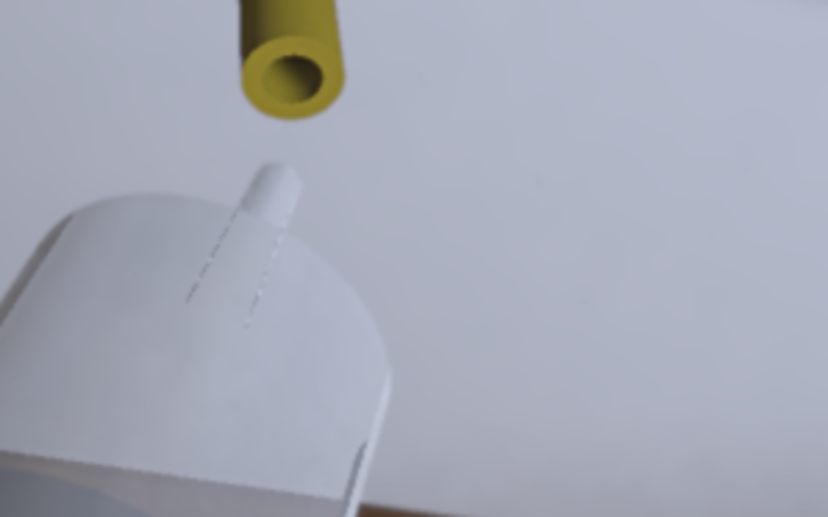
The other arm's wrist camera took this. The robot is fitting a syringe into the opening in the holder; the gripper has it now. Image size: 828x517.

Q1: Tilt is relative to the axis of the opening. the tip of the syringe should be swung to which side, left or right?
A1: left

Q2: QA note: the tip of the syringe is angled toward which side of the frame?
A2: Right

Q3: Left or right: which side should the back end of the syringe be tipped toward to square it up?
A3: Right

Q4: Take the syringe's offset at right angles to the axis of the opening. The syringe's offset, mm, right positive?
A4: -1 mm

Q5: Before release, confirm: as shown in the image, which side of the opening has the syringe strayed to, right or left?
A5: Left

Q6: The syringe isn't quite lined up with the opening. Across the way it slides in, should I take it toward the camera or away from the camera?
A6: away

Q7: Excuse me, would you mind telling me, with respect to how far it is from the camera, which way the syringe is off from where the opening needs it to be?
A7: Too near the camera

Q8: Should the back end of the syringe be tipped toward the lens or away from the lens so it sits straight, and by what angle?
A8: Away from the lens, 5°

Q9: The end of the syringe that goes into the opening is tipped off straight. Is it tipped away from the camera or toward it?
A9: away

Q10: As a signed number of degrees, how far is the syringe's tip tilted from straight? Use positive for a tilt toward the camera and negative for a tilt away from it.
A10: -5°
